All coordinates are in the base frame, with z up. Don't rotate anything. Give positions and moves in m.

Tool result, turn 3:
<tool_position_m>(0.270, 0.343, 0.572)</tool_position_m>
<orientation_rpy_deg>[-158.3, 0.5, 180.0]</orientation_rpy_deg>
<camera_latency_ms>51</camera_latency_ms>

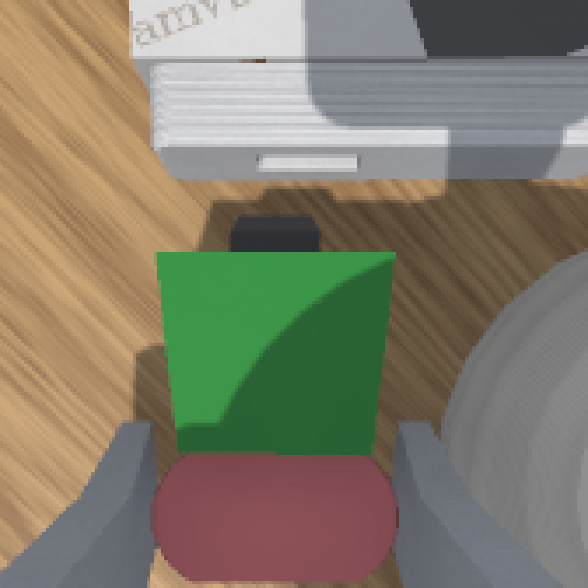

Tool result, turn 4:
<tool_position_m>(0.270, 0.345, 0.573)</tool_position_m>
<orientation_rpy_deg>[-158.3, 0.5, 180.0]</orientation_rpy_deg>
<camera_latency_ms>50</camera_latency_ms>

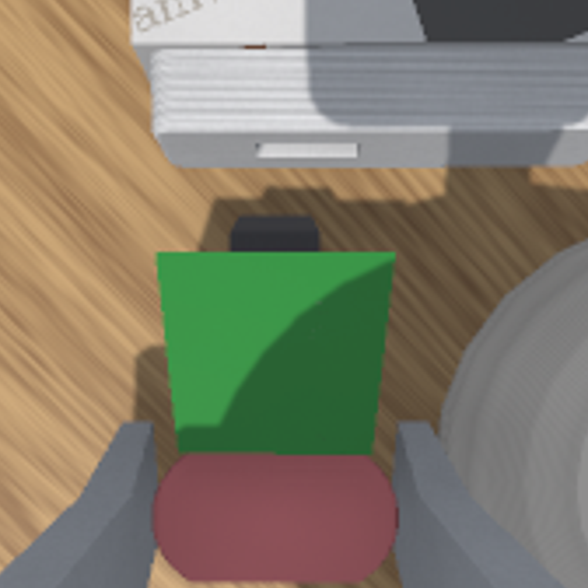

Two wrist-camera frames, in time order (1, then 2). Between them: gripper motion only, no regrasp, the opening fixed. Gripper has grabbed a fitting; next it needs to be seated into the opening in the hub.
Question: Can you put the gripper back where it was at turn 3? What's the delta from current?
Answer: (0.000, -0.002, -0.001)
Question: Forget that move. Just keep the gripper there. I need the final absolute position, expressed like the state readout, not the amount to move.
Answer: (0.270, 0.345, 0.573)
